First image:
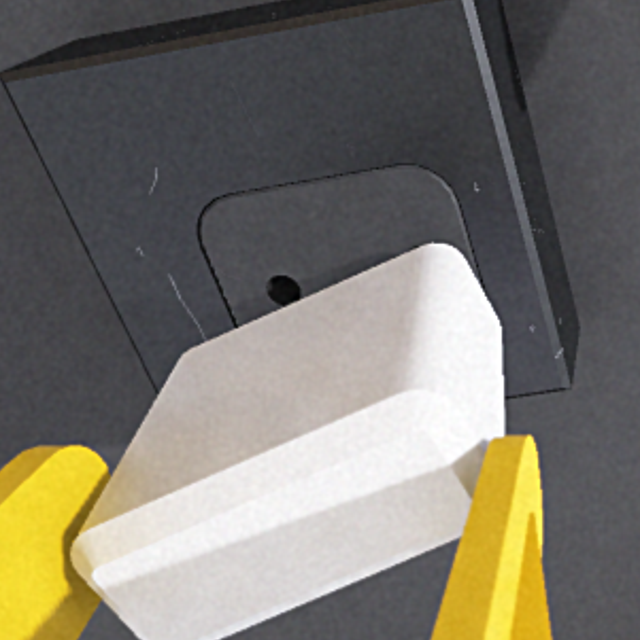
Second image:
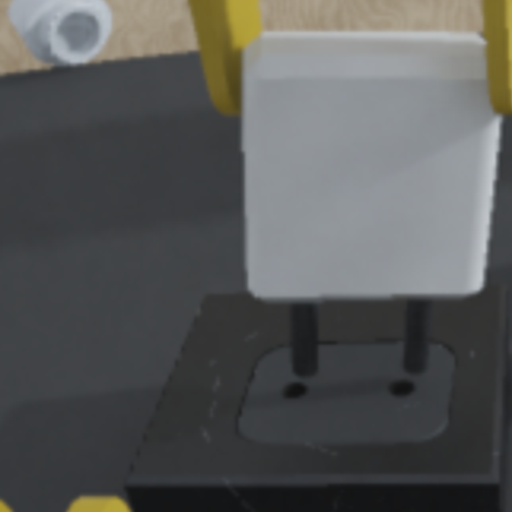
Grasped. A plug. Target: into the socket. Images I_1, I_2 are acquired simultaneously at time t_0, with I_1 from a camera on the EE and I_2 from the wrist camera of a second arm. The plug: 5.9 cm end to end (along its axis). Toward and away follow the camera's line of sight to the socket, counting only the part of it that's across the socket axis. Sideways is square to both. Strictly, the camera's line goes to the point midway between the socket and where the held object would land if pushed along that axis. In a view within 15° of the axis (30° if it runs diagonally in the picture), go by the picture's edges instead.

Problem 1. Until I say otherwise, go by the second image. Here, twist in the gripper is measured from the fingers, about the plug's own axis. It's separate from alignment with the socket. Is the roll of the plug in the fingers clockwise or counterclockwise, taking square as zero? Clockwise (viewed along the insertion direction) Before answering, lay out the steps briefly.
Across its tip, its midline runs from [292, 372] to [427, 368]
Square in the fingers, that would run from [296, 358] to [425, 383]
So it's rolled about 21° counterclockwise
Answer: counterclockwise
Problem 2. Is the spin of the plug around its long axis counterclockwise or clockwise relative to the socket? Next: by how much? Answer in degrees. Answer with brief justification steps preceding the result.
Across its tip, its midline runs from [292, 372] to [427, 368]
Matched to the socket, that would run from [293, 364] to [427, 377]
So it's rolled about 12° counterclockwise
Answer: counterclockwise, 12°
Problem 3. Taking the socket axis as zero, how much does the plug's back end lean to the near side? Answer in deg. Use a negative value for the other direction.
1
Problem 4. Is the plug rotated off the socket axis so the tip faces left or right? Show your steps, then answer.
Tip at [360, 370]
50 mm back along its center line: [370, 99]
If it were straight, that would be at [321, 100]
The difference has a component of 48.8 px right
At about 6.82 px/mm, that's 48.8 / 6.82 = 7.2 mm
Its back end leans asin(7.2 / 50) = 8° that way, so its tip points left
Answer: left
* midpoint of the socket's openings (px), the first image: [348, 279]
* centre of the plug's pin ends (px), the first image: [359, 286]
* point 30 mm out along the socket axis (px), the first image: [282, 386]
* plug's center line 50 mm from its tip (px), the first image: [304, 487]
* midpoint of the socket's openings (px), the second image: [347, 389]
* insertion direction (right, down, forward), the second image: [0.08, 0.75, 0.65]
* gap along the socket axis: 3.8 mm
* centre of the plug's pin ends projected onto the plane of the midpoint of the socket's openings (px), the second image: [362, 388]
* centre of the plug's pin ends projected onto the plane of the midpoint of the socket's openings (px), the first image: [365, 275]
